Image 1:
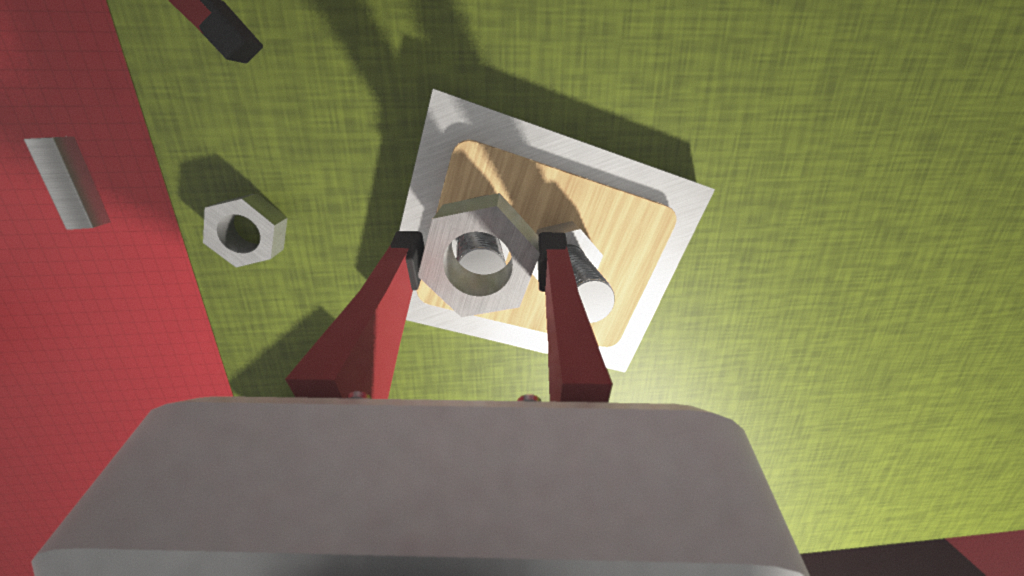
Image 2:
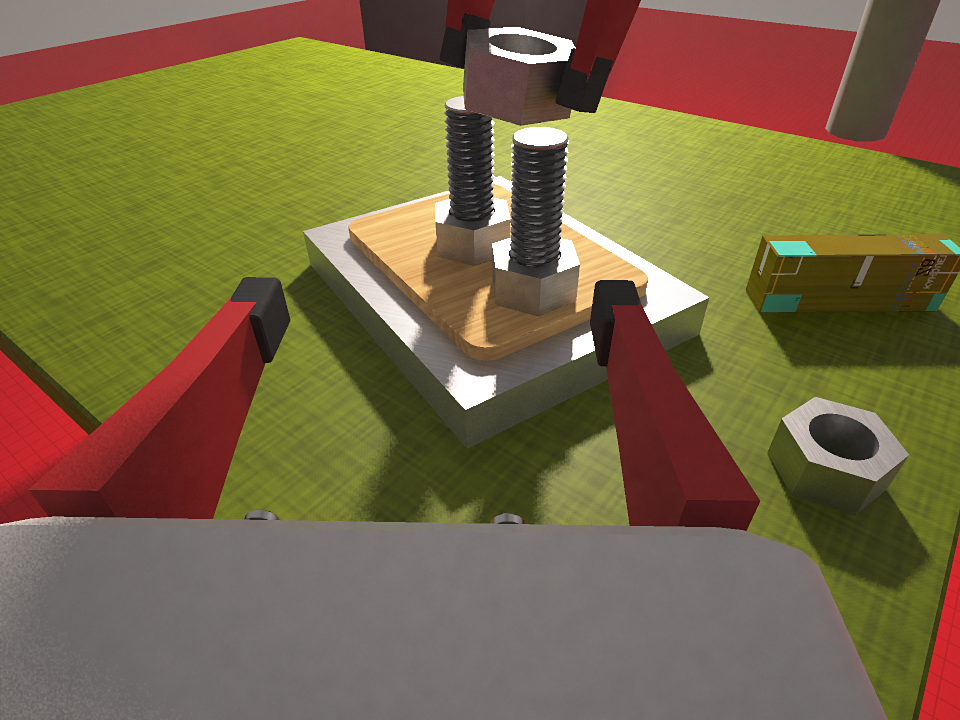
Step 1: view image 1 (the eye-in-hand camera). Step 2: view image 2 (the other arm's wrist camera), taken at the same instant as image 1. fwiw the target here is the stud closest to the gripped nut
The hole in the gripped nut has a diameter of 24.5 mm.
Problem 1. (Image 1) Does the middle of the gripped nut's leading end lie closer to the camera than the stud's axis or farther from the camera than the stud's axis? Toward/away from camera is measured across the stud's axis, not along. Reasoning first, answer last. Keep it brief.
Image 1: leading end at (482, 246), stud at (481, 272)
Image 2: leading end at (514, 103), stud at (540, 136)
Let g be the gap along the axis, d the offset away from image 1's camera, and s the offset to the right in image 1
s ≈ 1.8 mm
In image 1 it looks -10.3 mm out along the axis: 0.35 g + 0.94 d - 0.01 s = -10.3
In image 2 it looks 11.4 mm out along the axis: 0.94 g + 0.29 d + 0.16 s = 11.4
Solving: g = 17.2 mm, d = -17.3 mm
Answer: closer
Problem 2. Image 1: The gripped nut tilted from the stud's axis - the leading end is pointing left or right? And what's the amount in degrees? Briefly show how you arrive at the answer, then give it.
Leading end at (482, 246)
20 mm back along its center line: (478, 264)
If it were straight, that would be at (484, 262)
The difference has a component of 7.1 px left
At about 2.84 px/mm, that's 7.1 / 2.84 = 2.5 mm
Its rear end leans asin(2.5 / 20) = 7° that way, so its leading end points right
Answer: right, 7 degrees
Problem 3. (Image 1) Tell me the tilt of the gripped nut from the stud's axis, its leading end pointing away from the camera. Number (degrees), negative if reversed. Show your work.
Leading end at (482, 246)
20 mm back along its center line: (478, 264)
If it were straight, that would be at (484, 262)
The difference has a component of 1.4 px farther from the camera
At about 2.68 px/mm, that's 1.4 / 2.68 = 0.5 mm
Its rear end leans asin(0.5 / 20) = 1° that way, so its leading end points closer to the camera
Answer: -1
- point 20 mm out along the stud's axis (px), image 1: (483, 289)
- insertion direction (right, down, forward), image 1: [-0.10, -0.39, 0.92]
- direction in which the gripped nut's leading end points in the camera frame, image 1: [0.02, -0.42, 0.91]
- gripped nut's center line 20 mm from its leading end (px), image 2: (522, 45)
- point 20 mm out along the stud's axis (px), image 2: (542, 84)
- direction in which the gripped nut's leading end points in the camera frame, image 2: [-0.10, 0.74, 0.67]
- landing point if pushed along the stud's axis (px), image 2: (513, 148)
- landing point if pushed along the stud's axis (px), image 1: (481, 234)
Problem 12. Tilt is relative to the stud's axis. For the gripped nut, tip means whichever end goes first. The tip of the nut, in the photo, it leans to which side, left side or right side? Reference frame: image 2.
left
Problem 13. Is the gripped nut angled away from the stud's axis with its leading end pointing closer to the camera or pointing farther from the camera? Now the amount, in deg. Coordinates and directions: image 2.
farther, 2 degrees
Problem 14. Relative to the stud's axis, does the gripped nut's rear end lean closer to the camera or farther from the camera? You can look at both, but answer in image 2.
closer
